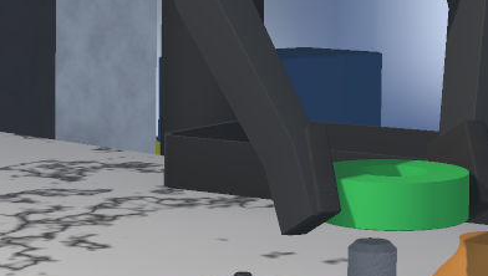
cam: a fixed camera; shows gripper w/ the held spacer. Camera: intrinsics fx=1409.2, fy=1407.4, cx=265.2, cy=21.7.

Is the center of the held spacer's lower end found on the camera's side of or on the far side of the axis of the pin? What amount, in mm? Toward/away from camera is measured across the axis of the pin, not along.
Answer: camera's side, 0.3 mm
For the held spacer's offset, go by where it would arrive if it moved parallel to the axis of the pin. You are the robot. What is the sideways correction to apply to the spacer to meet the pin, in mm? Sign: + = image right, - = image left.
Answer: -5.1 mm
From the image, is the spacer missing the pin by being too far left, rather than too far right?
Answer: No
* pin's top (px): (372, 241)
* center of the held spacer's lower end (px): (391, 216)
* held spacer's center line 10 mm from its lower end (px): (391, 181)
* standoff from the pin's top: 7.3 mm
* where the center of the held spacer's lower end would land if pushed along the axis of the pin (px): (390, 241)
